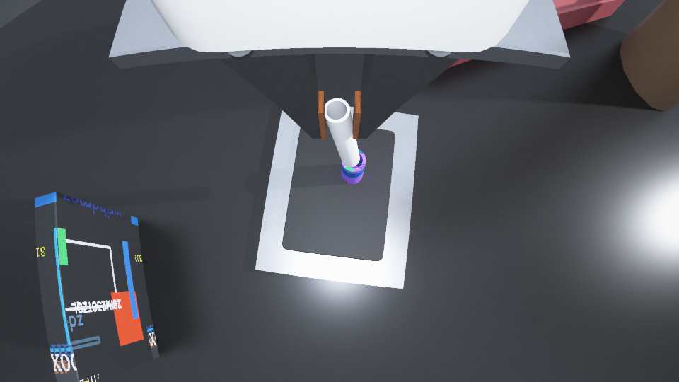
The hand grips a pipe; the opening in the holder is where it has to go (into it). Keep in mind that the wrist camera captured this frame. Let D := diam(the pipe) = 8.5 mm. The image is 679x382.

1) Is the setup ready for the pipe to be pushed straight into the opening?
No. Swing the pipe's rear end 6° right and 3° away from the camera, pivoting on its bottom. Shift the pipe 1.6 mm right and 4.3 mm away from the camera. Then slide it straight in.
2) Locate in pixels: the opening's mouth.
(353, 160)
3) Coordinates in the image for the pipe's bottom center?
(350, 158)
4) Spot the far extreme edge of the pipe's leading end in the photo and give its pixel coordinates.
(351, 149)
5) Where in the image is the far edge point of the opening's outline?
(354, 151)
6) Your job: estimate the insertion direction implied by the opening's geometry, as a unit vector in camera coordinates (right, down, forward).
[0.00, 0.21, 0.98]
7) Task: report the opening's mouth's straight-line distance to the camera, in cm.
19.2 cm
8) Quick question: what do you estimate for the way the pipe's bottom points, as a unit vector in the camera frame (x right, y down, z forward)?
[0.10, 0.18, 0.98]
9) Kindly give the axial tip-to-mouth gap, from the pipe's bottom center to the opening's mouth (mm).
16.1 mm
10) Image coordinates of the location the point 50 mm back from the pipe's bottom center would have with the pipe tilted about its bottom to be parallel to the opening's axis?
(354, 114)
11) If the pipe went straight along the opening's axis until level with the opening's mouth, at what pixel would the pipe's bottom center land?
(349, 167)
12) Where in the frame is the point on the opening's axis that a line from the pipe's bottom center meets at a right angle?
(355, 149)
